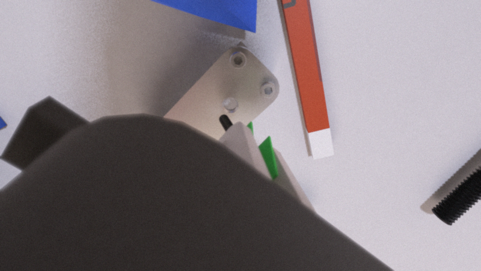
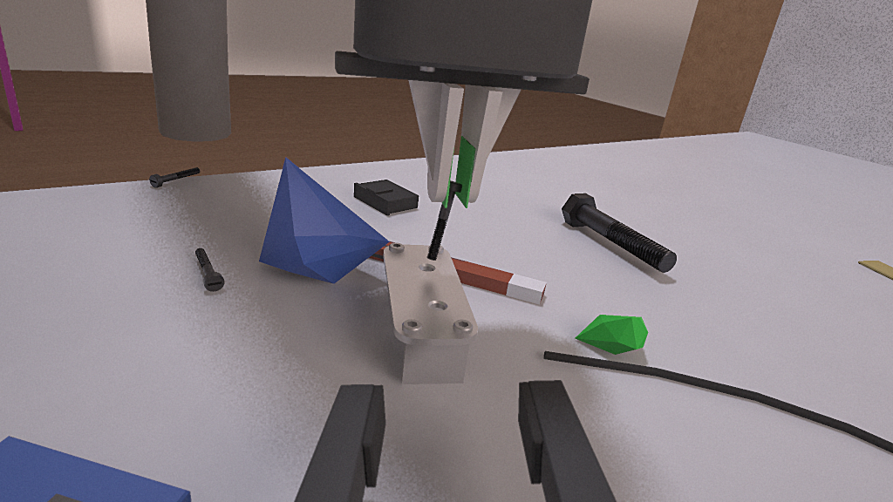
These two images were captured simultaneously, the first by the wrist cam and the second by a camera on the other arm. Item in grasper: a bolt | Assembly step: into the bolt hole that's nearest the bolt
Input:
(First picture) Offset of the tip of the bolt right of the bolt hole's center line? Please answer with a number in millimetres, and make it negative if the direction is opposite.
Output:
-2.1
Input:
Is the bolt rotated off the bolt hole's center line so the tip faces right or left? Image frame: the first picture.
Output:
left
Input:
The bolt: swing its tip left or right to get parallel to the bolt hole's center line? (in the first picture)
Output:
right
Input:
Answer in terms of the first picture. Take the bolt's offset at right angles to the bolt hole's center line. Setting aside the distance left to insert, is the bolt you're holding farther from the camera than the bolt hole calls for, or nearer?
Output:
Farther
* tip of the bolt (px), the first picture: (223, 118)
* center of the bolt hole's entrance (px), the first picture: (230, 105)
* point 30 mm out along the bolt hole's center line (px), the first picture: (227, 138)
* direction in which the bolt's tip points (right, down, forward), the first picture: [-0.28, -0.42, 0.86]
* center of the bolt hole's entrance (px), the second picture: (426, 267)
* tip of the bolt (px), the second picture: (431, 259)
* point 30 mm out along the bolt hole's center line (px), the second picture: (434, 196)
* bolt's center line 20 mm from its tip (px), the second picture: (445, 209)
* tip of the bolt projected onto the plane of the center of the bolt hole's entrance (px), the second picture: (429, 272)
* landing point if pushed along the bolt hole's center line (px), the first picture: (224, 113)
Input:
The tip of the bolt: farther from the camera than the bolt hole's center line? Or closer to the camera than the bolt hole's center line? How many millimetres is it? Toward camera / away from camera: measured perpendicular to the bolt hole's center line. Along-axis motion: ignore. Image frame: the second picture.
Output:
4.0 mm closer
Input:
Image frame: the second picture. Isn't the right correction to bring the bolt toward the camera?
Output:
No
